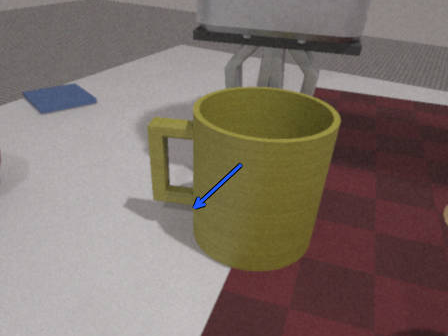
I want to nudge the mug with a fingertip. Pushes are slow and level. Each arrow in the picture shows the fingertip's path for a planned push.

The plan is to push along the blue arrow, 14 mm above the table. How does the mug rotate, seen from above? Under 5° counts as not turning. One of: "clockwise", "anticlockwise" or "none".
anticlockwise
